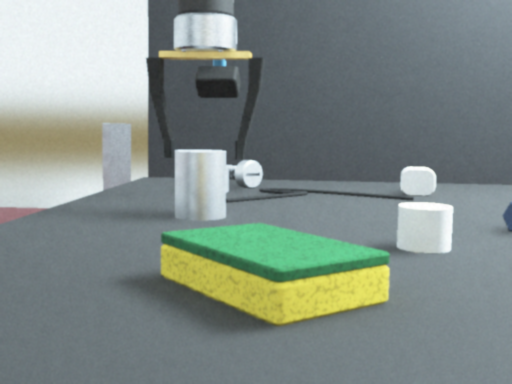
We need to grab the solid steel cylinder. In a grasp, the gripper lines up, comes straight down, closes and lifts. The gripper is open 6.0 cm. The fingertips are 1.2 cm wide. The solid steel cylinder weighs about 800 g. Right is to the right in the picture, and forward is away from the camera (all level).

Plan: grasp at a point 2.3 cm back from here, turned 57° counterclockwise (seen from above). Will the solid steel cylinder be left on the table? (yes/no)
no
